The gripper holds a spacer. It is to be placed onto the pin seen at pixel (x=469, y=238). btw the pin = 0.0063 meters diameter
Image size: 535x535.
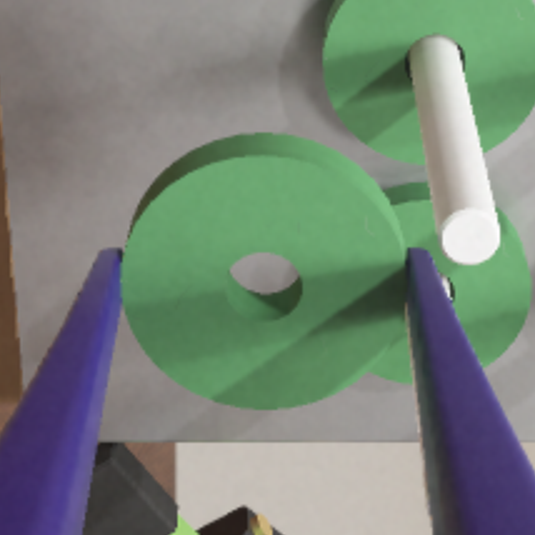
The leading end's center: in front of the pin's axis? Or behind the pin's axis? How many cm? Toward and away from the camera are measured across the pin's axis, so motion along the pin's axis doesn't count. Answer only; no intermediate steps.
0.0 cm
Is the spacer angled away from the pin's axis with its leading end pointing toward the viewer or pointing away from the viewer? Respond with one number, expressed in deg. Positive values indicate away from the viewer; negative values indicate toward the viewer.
1
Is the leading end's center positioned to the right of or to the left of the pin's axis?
left
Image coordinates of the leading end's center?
[265, 260]
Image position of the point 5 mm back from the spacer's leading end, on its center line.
[263, 283]
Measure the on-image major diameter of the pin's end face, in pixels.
54 px
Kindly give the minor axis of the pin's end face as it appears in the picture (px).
48 px
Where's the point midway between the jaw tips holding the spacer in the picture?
[264, 267]
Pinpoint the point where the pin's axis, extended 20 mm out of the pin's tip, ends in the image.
[488, 338]
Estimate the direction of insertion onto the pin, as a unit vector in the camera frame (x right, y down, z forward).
[0.00, -0.45, 0.89]
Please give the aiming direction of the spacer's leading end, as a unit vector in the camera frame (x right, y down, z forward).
[0.01, -0.44, 0.90]
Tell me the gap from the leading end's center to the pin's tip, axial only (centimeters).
0.0 cm
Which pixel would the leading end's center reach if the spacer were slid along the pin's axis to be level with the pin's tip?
[265, 258]
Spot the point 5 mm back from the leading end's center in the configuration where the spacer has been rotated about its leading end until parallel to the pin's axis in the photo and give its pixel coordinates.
[264, 283]
